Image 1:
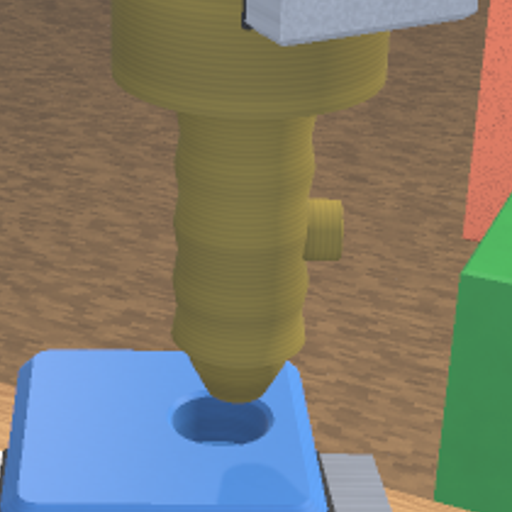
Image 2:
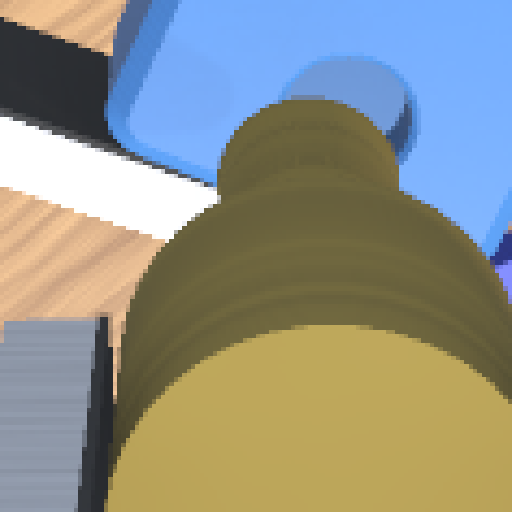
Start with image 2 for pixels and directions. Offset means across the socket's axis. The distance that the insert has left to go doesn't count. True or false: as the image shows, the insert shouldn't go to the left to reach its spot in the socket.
True
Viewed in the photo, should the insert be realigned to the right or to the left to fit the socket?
Right
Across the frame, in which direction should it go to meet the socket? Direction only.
right
